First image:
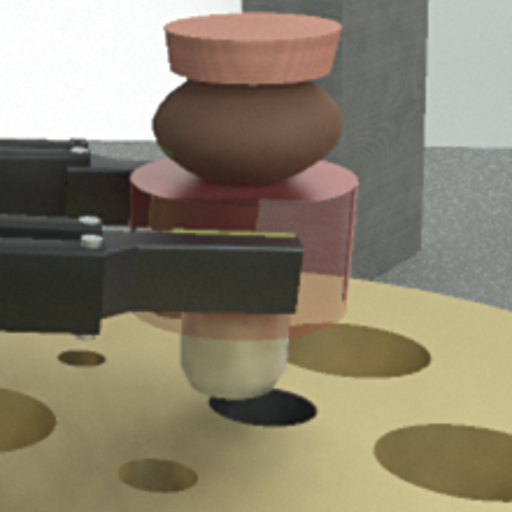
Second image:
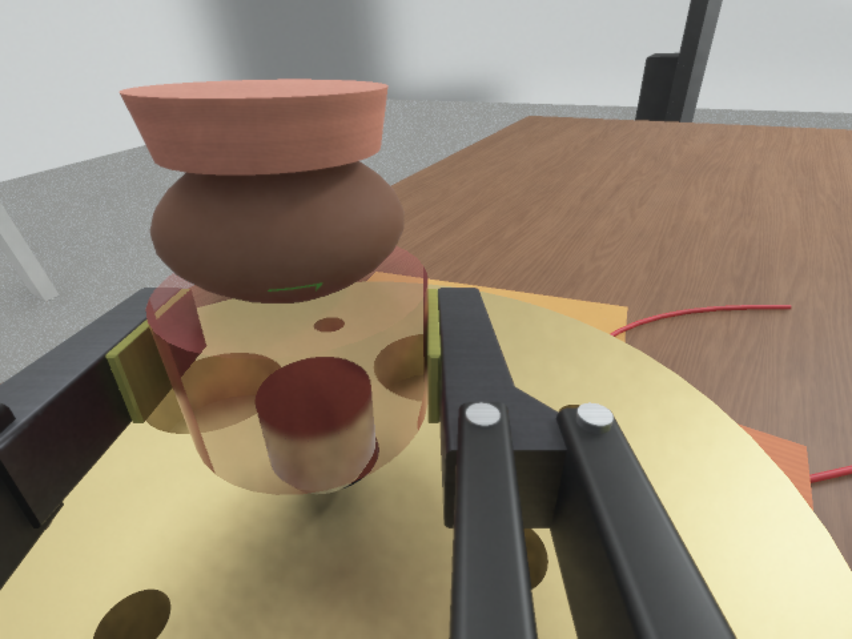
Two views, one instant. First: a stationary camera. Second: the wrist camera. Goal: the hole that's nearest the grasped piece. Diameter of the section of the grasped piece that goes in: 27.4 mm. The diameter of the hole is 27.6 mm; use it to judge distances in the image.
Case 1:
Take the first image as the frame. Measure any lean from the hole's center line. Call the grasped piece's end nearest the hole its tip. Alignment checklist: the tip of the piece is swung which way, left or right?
right
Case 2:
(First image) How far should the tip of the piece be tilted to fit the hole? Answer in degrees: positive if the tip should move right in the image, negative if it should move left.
-3°
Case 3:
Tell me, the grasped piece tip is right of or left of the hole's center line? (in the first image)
Left
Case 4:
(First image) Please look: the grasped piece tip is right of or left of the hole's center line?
Left
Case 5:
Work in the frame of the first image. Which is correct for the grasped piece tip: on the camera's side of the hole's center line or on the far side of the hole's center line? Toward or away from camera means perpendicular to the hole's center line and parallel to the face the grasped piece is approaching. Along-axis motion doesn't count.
Camera's side
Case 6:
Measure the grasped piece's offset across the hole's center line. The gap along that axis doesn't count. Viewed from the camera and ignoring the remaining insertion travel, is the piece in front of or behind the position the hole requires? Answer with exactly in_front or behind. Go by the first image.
in_front
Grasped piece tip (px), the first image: [231, 383]
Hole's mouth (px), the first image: [262, 406]
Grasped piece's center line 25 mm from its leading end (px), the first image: [236, 291]
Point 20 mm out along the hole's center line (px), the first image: [271, 333]
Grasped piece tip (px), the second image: [326, 459]
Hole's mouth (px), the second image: [330, 453]
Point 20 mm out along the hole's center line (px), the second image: [323, 399]
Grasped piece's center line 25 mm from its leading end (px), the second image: [314, 388]
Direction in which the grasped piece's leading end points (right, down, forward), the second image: [0.00, 0.85, 0.52]
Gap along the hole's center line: 6.4 mm
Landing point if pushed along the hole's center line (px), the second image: [328, 476]
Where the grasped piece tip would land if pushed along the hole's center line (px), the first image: [229, 406]
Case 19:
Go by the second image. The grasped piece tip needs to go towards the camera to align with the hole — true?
No
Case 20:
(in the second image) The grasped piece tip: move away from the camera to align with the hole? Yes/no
Yes
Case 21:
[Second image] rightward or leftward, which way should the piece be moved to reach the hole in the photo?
rightward
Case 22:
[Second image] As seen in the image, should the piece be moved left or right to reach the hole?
Right
